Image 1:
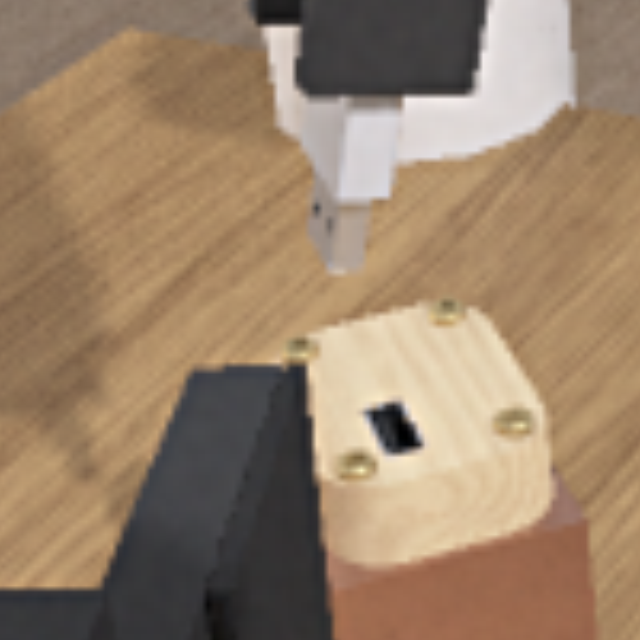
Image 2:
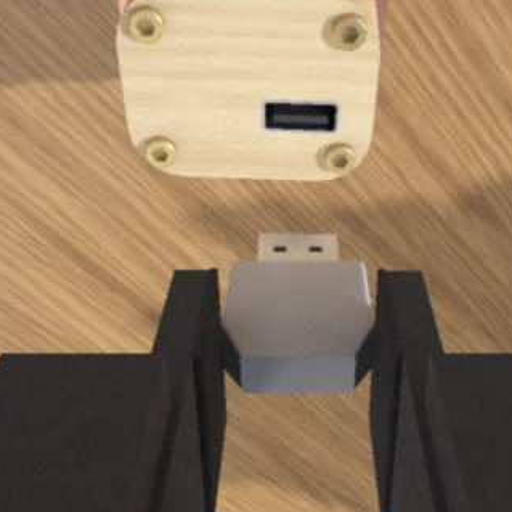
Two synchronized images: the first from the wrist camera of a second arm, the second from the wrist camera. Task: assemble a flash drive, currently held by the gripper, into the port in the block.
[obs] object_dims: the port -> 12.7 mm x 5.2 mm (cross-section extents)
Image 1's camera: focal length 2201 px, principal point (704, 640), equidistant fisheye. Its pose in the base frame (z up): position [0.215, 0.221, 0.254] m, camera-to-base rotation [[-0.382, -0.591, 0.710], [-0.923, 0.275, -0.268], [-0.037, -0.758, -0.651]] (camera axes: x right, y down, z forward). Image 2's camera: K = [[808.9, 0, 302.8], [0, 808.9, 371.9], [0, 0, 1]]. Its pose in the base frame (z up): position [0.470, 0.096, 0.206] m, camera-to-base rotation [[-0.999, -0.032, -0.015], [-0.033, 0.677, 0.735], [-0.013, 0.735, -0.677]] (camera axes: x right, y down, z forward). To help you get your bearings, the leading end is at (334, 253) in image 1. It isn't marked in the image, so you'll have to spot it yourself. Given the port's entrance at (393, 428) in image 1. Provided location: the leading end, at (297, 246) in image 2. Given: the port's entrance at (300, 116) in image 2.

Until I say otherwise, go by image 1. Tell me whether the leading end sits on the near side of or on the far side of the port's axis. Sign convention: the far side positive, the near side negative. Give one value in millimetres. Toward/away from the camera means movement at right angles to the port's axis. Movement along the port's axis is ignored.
-1.1

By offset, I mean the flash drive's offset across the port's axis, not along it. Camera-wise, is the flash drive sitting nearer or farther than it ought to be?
nearer

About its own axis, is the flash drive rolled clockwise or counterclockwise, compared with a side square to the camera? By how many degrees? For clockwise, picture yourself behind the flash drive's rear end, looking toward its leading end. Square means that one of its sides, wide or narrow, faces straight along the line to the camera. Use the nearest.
Hard to tell from this view: probably between 4 degrees counterclockwise and 36 degrees counterclockwise. I'd look again from closer, or from another side.

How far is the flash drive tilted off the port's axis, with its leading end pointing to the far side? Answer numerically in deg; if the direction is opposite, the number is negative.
-2

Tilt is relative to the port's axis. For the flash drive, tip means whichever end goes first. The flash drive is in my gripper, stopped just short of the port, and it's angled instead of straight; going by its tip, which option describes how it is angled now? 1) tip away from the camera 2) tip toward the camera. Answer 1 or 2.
2

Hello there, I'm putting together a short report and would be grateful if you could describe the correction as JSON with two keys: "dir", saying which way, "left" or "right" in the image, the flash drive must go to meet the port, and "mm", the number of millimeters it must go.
{"dir": "right", "mm": 4.6}

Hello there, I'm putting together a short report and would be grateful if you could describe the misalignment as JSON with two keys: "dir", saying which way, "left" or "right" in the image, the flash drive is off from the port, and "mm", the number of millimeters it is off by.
{"dir": "left", "mm": 4.6}

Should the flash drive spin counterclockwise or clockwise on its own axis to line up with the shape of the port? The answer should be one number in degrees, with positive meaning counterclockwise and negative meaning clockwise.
-2

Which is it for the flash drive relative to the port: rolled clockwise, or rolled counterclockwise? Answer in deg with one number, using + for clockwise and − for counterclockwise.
-2

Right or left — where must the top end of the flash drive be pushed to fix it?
It must be pushed to the left.

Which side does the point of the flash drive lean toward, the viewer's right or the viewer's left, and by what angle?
The viewer's left, 13°
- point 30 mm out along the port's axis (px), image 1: (367, 247)
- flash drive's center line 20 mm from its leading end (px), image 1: (350, 117)
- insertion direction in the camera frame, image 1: [0.04, 0.76, 0.65]
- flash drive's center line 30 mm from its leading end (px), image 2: (297, 349)
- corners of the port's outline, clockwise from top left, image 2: (264, 101), (337, 104), (335, 131), (264, 128)
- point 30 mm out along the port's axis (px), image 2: (297, 220)
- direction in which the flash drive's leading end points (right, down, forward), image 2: [-0.01, -0.56, 0.83]
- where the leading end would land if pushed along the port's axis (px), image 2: (300, 140)
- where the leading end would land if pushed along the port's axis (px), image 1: (362, 437)
